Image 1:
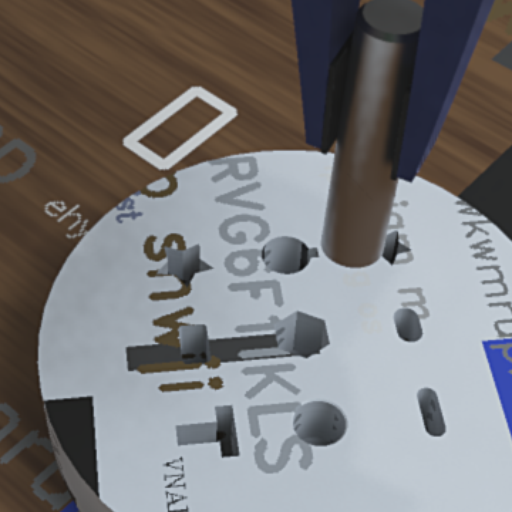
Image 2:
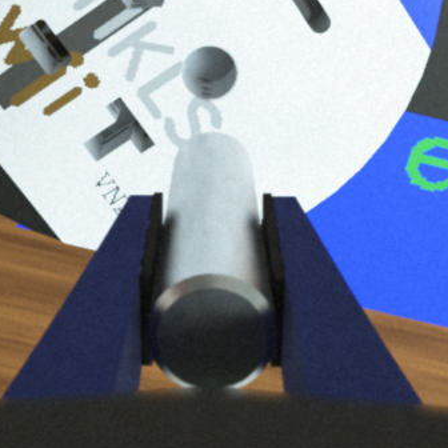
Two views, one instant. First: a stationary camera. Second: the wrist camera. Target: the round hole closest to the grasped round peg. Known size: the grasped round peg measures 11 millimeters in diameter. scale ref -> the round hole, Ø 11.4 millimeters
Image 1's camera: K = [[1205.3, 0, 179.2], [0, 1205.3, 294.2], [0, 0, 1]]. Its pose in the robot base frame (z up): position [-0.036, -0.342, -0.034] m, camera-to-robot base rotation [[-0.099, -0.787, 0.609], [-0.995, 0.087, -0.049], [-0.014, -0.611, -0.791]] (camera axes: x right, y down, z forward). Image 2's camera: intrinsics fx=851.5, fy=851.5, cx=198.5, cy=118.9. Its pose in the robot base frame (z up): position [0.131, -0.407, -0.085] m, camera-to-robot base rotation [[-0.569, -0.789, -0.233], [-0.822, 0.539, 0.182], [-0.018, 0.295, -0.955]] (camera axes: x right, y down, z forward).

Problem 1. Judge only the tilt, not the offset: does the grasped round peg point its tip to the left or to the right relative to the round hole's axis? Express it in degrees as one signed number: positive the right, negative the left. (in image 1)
-1

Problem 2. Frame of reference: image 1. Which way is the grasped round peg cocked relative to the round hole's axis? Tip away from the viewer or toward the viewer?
Toward

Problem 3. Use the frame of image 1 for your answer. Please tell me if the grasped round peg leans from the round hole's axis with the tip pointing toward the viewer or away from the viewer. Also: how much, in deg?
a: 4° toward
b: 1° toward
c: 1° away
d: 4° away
a
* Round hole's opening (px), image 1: [319, 422]
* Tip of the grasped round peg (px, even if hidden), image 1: [351, 248]
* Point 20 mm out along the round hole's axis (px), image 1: [327, 369]
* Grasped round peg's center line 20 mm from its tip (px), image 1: [367, 164]
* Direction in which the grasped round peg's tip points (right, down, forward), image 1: [-0.02, 0.65, 0.76]
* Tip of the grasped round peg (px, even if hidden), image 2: [212, 168]
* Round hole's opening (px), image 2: [208, 73]
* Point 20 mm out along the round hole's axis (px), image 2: [208, 100]
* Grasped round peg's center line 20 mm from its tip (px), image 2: [212, 217]
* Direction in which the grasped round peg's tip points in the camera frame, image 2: [0.02, -0.23, 0.97]
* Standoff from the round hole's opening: 57.6 mm
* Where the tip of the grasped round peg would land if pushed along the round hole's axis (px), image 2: [213, 69]
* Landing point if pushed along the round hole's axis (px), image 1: [324, 421]
